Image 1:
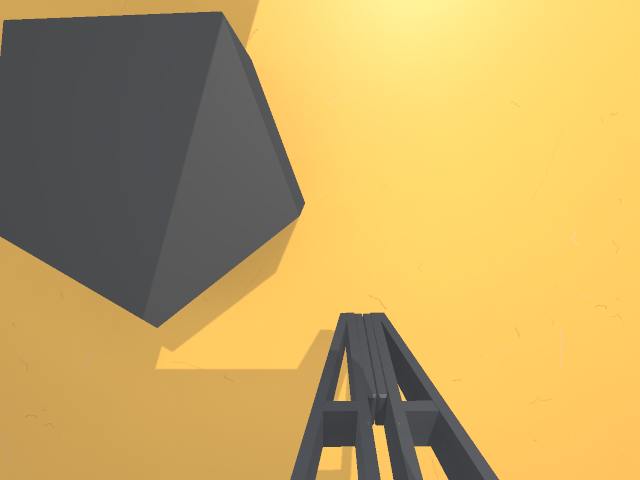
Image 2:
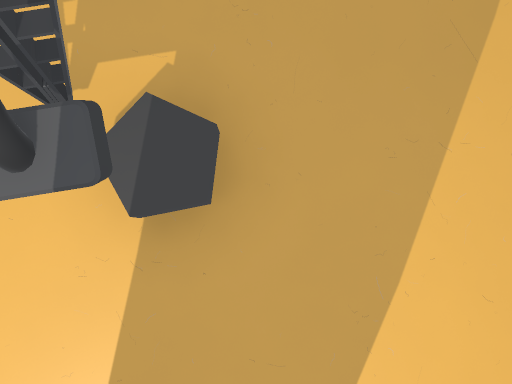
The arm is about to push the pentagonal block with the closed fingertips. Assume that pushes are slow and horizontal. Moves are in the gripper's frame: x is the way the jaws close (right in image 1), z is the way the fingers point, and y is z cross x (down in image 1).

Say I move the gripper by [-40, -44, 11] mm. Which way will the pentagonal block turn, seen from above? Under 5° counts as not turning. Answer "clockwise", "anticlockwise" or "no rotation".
anticlockwise

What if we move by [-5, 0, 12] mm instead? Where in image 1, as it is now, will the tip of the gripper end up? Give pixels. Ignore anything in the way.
[339, 297]
